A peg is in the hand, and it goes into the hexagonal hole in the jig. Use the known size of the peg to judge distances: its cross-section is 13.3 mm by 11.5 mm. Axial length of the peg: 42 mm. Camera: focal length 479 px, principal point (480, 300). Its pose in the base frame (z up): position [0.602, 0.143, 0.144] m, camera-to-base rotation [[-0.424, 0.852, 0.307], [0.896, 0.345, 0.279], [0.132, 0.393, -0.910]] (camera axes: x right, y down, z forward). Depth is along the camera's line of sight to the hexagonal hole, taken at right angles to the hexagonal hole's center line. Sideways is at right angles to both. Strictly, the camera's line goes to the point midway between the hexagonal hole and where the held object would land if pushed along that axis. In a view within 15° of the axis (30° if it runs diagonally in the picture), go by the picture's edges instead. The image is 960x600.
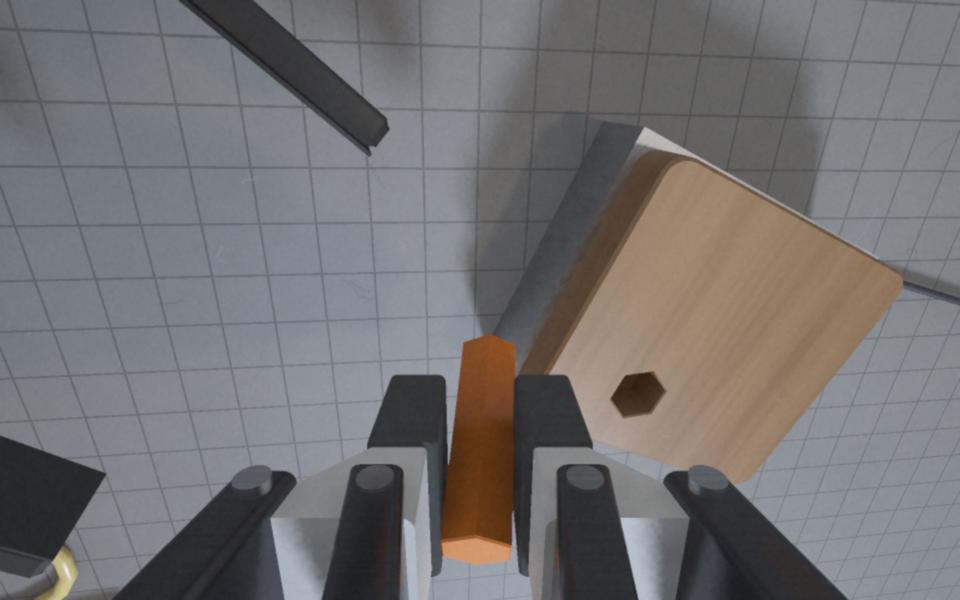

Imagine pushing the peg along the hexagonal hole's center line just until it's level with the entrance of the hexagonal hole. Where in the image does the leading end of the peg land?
(483, 334)
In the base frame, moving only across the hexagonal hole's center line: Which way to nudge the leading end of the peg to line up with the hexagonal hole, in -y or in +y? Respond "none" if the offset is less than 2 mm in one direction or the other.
+y
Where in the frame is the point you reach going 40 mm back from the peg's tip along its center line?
(476, 539)
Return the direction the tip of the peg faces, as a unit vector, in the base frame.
[-0.41, 0.02, -0.91]
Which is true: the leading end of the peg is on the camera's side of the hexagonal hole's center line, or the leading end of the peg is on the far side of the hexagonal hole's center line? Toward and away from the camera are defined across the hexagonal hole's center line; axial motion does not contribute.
camera's side
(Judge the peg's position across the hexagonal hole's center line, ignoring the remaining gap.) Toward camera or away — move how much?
39.0 mm away from the camera.
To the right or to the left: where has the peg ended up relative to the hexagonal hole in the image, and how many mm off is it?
To the left, 26.7 mm
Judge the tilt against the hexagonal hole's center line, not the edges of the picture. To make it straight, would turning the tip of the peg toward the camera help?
No
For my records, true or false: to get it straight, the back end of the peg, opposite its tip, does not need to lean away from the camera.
True
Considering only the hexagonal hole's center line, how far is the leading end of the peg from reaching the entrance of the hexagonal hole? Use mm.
8.5 mm
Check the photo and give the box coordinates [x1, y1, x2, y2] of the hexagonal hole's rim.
[612, 372, 664, 416]
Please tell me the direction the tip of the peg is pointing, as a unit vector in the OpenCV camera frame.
[0.07, -0.70, 0.71]
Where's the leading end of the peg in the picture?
(489, 352)
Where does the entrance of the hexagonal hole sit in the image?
(638, 394)
